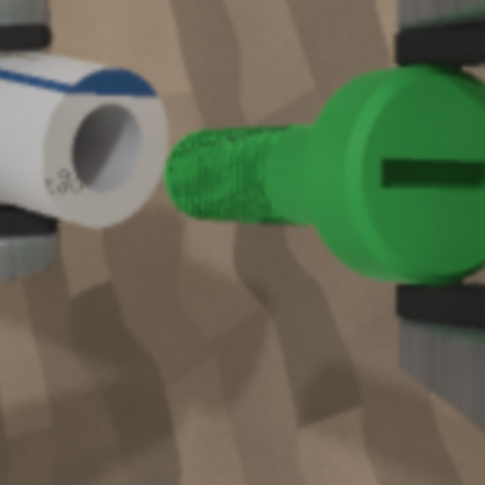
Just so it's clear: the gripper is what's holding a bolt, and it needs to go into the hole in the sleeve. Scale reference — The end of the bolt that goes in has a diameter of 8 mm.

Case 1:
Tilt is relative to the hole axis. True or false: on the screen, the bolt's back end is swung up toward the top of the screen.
True

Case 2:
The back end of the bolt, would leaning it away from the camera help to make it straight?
Yes

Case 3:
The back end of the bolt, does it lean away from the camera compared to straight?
No

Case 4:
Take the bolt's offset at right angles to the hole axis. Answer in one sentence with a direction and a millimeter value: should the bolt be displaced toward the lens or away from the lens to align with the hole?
It should be displaced 1.3 mm away from the lens.

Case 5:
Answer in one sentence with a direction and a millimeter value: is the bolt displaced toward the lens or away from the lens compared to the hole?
It is displaced 1.3 mm toward the lens.

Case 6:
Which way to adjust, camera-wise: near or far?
Far.
